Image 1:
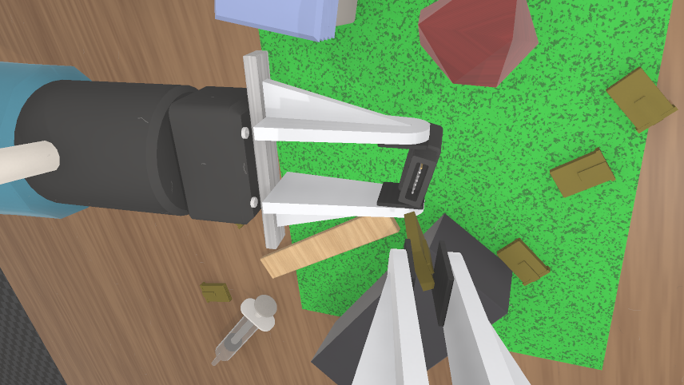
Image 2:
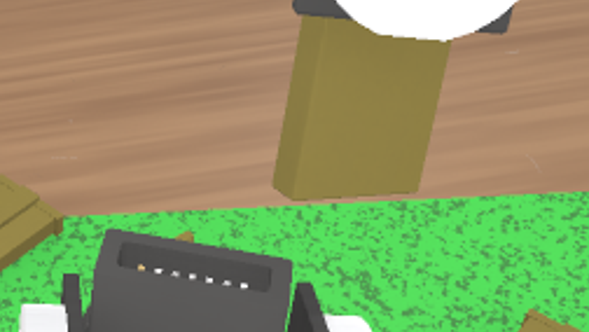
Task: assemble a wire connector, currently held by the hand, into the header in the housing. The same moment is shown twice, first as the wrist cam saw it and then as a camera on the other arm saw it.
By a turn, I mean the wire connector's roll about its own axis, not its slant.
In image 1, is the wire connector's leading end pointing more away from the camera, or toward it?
Away

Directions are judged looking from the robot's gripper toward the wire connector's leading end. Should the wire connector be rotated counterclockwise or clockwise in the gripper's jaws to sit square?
Clockwise

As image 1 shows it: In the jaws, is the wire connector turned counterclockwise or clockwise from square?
Counterclockwise
